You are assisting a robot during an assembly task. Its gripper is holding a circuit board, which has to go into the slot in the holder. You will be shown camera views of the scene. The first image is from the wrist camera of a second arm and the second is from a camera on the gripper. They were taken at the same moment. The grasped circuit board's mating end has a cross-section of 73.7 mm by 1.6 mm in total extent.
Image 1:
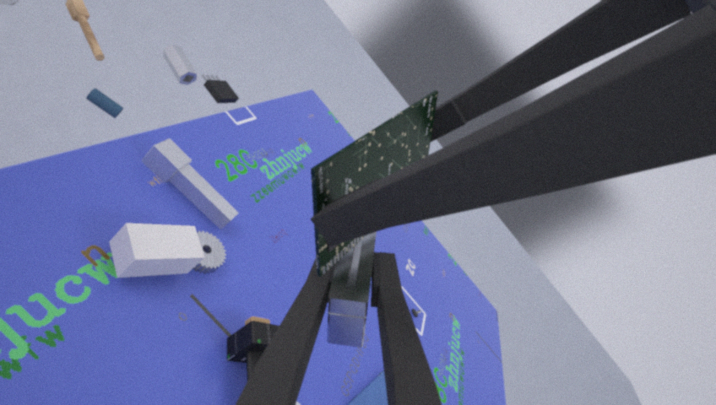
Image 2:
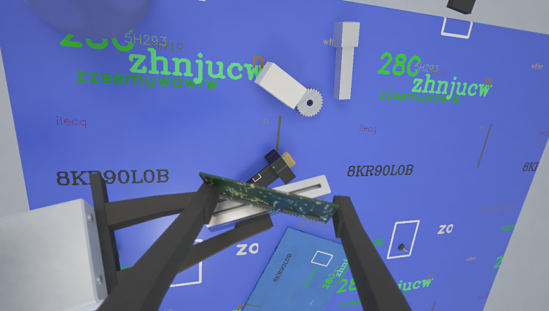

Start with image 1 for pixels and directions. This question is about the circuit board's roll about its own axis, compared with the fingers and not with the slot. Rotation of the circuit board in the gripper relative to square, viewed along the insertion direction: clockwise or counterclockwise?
Clockwise
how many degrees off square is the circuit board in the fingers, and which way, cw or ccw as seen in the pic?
8° cw
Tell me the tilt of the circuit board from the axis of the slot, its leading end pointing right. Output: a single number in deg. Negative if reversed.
2
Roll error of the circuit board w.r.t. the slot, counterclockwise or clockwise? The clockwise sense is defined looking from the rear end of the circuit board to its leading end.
Clockwise
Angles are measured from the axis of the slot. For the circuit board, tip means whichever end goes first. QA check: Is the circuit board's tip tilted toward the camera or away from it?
The tip is tilted 5° away from the camera.
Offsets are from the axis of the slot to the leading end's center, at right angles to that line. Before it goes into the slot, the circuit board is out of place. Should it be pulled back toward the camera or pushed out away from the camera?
Pushed out
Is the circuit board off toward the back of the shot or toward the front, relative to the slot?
Toward the front
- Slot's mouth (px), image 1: (361, 225)
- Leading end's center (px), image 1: (378, 222)
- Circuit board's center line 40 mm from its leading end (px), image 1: (384, 136)
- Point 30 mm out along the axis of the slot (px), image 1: (366, 161)
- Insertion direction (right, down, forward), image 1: [-0.07, 0.83, 0.55]
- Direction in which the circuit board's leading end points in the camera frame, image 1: [-0.03, 0.78, 0.62]
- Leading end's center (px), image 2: (269, 209)
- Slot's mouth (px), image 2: (268, 199)
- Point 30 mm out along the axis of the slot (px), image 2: (273, 186)
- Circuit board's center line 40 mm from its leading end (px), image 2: (268, 192)
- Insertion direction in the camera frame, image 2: [-0.10, 0.37, 0.92]
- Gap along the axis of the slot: 3.7 mm
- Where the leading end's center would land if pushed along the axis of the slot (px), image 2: (269, 210)
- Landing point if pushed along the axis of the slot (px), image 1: (377, 230)
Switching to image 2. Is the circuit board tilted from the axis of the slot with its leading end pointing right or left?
Right
